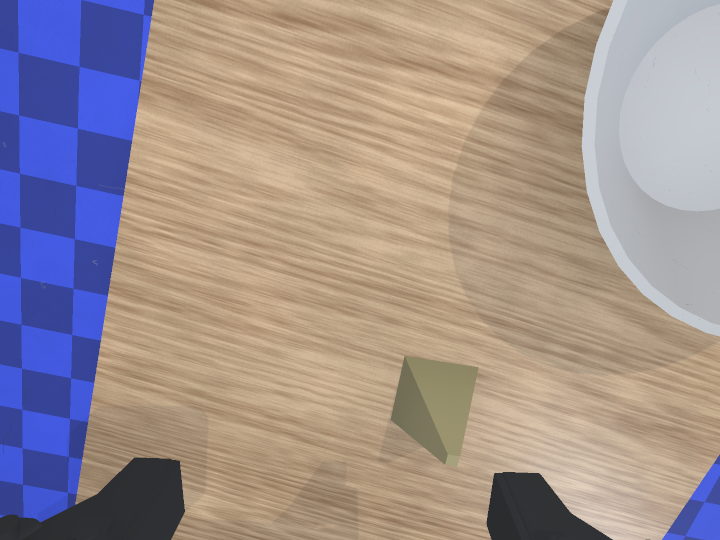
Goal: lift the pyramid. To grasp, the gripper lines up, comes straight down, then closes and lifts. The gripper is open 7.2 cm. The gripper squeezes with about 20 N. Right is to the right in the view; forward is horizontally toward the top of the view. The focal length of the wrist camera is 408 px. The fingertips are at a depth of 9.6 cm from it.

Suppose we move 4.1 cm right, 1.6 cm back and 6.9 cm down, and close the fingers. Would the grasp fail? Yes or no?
Yes
